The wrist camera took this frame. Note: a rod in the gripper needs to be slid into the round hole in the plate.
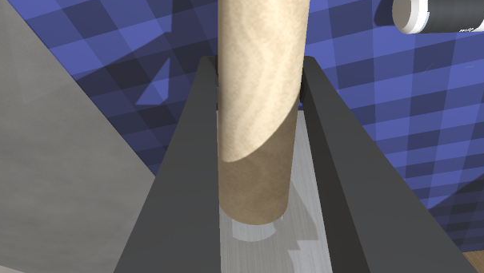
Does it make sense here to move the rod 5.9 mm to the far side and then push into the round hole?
Not yet. Swing the rod's back end 5.2° right and 18.4° to the near side, pivoting on its tip. Then make that move, and push it straight in.

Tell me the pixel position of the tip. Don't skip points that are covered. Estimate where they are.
(252, 201)

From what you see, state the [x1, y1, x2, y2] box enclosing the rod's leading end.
[223, 181, 282, 224]

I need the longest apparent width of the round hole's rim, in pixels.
72 px

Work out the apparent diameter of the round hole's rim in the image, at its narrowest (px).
65 px

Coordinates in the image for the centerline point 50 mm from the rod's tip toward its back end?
(258, 91)

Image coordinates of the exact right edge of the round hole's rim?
(284, 213)

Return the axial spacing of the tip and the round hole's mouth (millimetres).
16.0 mm

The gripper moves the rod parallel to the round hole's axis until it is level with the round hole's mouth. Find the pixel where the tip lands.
(249, 219)

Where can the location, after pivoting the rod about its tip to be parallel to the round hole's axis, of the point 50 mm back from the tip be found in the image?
(266, 124)

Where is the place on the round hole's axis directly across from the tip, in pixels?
(251, 187)
